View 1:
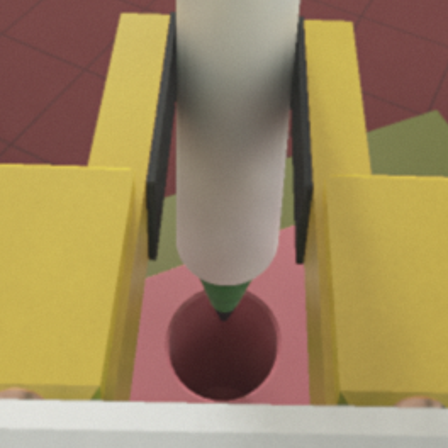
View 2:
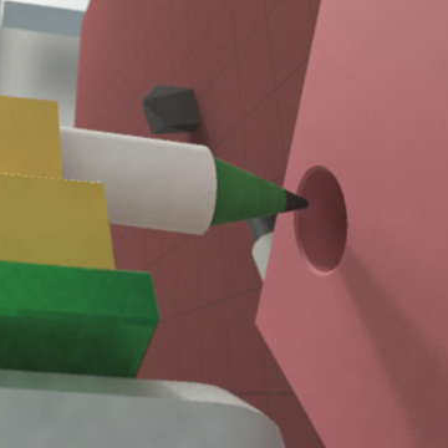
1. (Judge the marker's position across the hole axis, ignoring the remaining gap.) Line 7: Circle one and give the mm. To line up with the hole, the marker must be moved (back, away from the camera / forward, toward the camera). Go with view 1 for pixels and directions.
Forward, toward the camera, 4.0 mm
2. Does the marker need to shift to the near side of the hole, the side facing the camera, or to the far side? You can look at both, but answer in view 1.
near
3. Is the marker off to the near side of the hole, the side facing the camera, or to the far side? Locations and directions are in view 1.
far
